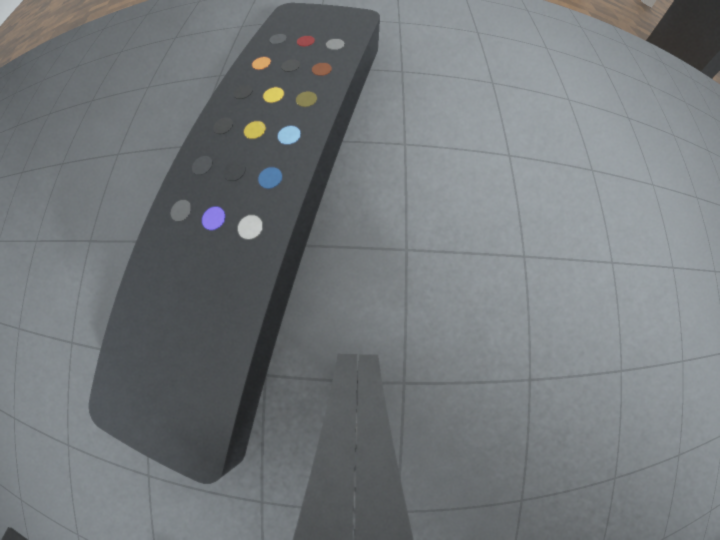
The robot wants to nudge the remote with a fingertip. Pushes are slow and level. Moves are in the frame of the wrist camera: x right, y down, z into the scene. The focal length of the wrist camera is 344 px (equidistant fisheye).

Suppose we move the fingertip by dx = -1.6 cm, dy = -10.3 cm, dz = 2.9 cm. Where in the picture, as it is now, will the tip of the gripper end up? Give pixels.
(318, 83)

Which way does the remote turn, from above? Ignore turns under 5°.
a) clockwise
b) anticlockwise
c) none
b
